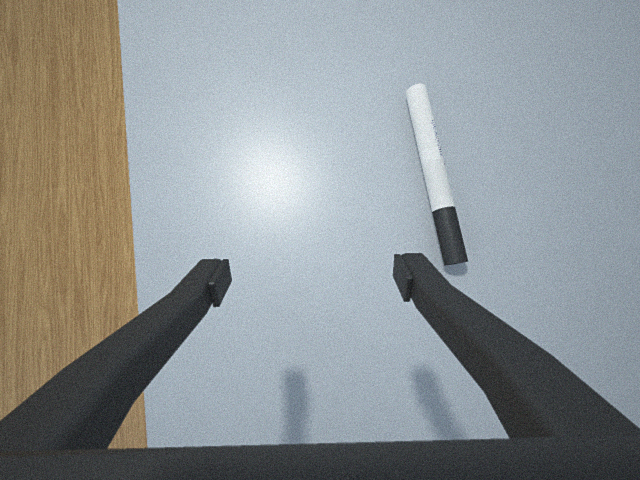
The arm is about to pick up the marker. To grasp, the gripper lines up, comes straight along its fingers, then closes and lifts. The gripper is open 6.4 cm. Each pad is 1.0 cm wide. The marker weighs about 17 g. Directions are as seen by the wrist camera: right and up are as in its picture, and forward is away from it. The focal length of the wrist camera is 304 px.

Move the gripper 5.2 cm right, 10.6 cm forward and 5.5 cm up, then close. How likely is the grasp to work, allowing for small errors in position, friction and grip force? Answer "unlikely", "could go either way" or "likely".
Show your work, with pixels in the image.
Open fingertips: (342, 181) and (428, 179)
Their height above the table: 1.1 cm
Way in: a finger hits the marker at (443, 188).
Answer: unlikely

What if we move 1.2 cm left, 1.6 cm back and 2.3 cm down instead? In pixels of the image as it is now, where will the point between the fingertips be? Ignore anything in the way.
(275, 340)

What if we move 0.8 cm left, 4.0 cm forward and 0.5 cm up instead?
(298, 250)

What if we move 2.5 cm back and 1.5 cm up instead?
(309, 225)

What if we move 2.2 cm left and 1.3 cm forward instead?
(262, 264)

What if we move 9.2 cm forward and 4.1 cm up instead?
(315, 195)

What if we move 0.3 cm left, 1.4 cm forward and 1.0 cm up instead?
(304, 240)

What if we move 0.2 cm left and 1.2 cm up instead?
(307, 237)

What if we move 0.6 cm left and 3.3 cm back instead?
(286, 277)
